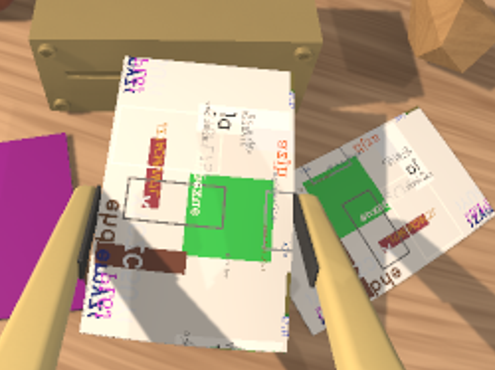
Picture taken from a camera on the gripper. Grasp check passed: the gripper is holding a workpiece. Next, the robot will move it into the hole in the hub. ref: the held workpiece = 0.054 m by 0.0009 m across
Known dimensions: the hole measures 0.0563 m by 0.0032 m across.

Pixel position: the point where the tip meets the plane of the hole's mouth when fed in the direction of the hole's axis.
[209, 54]
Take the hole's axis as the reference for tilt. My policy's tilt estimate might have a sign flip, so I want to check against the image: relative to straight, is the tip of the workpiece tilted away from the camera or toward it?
The tip is tilted toward the camera.
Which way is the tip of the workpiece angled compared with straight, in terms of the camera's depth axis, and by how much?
Toward the camera, 3°
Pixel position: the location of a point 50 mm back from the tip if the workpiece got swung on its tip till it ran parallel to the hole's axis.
[214, 214]
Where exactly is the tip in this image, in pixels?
[209, 64]
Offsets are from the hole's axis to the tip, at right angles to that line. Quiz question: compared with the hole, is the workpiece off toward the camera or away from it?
Toward it
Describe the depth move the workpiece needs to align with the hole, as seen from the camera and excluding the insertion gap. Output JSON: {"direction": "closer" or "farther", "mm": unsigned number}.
{"direction": "farther", "mm": 11.9}
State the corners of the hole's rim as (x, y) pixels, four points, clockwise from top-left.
[65, 71], [232, 73], [231, 79], [67, 77]
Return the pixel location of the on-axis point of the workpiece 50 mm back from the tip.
[196, 216]
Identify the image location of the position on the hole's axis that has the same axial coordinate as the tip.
[148, 85]
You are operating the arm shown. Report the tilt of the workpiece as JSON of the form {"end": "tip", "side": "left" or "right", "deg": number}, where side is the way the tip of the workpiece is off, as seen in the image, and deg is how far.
{"end": "tip", "side": "right", "deg": 6}
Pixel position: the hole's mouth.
[148, 75]
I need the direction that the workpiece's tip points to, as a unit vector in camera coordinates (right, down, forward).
[0.12, -0.85, 0.52]
